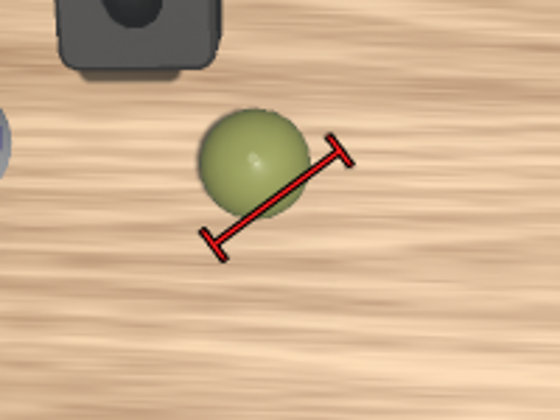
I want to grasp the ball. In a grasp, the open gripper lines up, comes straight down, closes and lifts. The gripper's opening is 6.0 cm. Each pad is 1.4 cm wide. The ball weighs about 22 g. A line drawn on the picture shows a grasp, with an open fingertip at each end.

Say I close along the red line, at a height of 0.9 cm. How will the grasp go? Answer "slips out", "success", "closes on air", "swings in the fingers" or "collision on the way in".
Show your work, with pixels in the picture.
Open fingertips: (213, 245) and (339, 150)
Way in: clear.
The fingers overlap it by 3.1 cm from their tips.
Width at the pads: 3.9 cm
Once gripped, the pads press on it about 20° from head-on.
Weight: about 22 g
Center of mass: (255, 163), 1.4 cm horizontally from the middle of where it's gripped
The pads can hold that.
Answer: success
